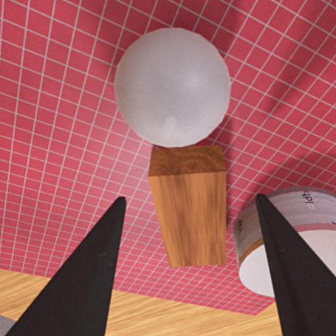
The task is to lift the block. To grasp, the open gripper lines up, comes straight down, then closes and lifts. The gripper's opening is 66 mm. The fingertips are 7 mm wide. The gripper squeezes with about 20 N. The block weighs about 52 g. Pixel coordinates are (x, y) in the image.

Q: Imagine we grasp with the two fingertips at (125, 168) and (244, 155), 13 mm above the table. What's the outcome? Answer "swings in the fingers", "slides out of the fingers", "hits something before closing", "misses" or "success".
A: success
